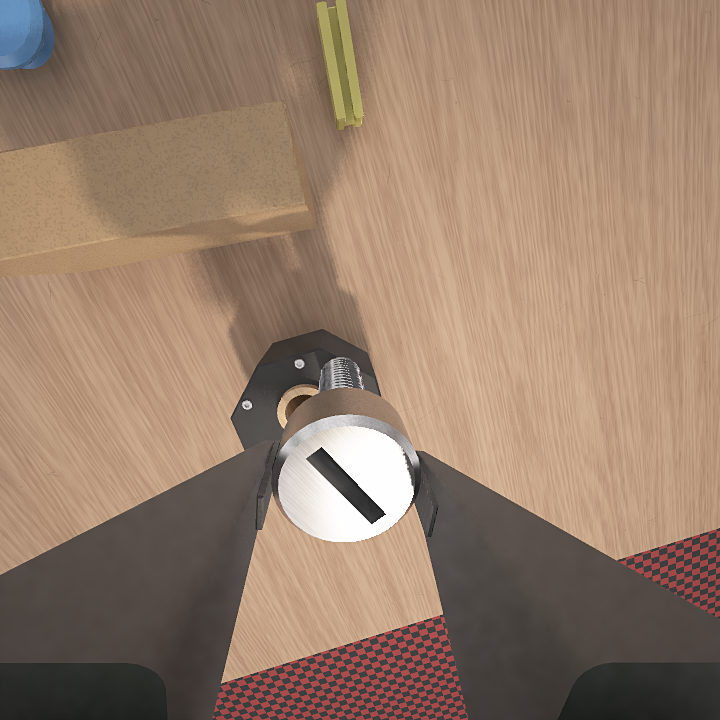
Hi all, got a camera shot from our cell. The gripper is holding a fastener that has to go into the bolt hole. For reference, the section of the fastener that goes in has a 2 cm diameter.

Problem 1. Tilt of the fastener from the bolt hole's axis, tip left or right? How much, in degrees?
0 degrees

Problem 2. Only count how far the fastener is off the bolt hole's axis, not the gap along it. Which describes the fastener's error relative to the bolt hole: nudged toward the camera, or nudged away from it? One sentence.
It's nudged toward the camera.

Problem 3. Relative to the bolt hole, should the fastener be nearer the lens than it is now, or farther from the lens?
Farther

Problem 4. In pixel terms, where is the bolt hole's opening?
[305, 413]

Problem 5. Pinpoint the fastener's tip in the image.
[340, 375]

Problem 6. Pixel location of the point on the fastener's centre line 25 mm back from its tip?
[342, 396]

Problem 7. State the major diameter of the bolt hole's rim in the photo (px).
41

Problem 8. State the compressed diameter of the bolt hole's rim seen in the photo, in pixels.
36

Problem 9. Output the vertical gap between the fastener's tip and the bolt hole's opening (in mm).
2

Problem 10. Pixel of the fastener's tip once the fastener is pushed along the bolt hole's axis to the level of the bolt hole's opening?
[340, 374]
